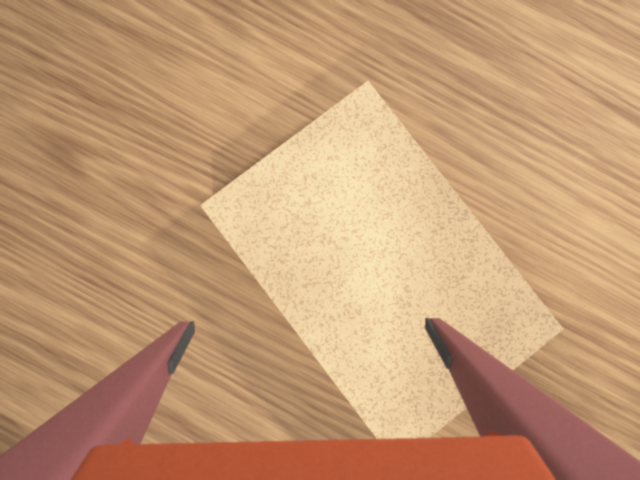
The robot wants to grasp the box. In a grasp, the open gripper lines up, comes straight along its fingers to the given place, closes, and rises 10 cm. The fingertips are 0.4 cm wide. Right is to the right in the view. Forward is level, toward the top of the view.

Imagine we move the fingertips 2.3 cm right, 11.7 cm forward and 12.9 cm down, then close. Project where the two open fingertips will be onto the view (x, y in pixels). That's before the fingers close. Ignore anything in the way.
(285, 119) and (404, 119)

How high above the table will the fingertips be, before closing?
1.0 cm

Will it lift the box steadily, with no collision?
No
